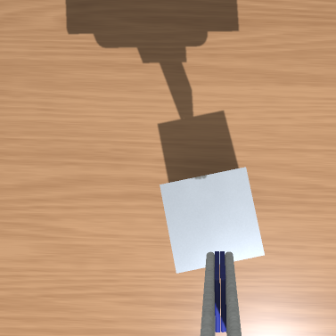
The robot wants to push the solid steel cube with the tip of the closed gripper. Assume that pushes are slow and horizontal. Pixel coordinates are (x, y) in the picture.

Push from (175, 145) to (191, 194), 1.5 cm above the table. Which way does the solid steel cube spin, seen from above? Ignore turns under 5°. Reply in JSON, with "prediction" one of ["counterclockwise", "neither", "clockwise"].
{"prediction": "counterclockwise"}
